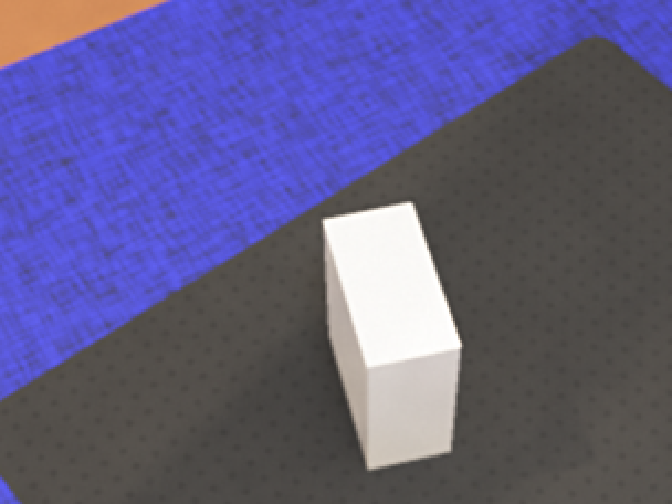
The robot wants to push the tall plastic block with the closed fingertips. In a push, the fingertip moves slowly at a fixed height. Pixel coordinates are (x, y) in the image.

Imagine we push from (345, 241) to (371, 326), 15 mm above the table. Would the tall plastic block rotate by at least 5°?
No
